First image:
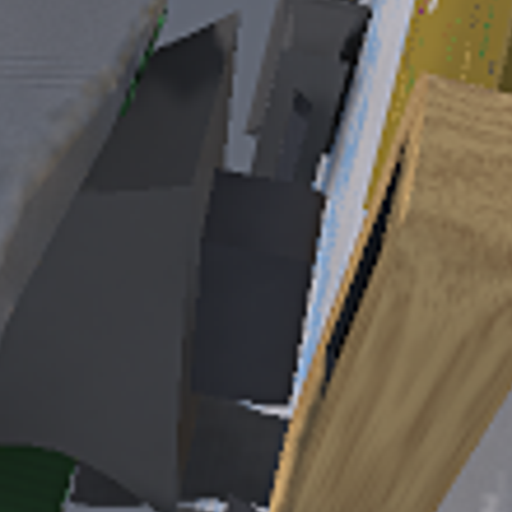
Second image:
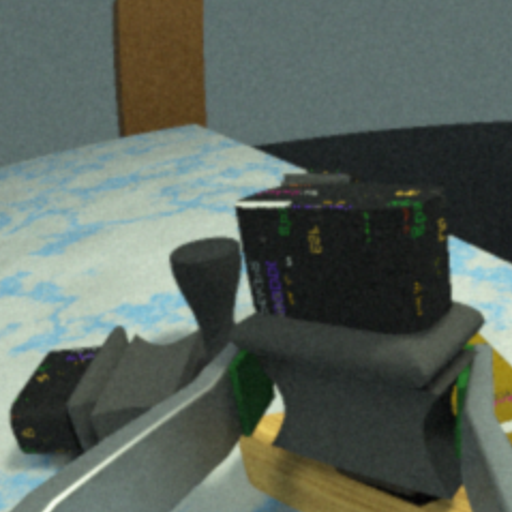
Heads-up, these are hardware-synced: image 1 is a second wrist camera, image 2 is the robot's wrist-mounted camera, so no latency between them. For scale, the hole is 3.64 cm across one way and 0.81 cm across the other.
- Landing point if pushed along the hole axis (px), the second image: (379, 490)
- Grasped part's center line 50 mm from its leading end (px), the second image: (348, 314)
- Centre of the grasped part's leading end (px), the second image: (378, 478)

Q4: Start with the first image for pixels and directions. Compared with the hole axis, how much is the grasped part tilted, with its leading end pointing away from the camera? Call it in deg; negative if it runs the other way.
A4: -4

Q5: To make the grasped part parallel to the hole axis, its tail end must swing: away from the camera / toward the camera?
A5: Toward
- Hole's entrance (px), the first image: (355, 291)

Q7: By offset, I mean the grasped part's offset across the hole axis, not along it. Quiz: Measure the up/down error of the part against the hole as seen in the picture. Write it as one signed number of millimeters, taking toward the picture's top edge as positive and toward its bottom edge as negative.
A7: -4 mm
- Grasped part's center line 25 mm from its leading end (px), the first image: (54, 270)
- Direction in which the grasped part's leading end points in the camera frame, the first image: [0.98, 0.18, 0.05]
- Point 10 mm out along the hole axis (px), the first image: (257, 267)

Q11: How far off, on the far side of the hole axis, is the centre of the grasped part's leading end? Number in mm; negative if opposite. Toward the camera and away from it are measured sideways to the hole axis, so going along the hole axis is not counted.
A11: -3
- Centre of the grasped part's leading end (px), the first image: (305, 317)
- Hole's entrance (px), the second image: (387, 480)

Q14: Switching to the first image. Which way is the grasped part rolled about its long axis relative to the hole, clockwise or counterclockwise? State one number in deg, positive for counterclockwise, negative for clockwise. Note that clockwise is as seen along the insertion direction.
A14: 2
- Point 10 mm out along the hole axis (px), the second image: (384, 453)
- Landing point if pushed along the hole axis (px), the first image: (349, 328)

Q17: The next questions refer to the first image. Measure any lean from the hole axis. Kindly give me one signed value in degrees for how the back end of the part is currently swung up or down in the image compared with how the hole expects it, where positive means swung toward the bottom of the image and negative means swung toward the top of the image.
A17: +3°
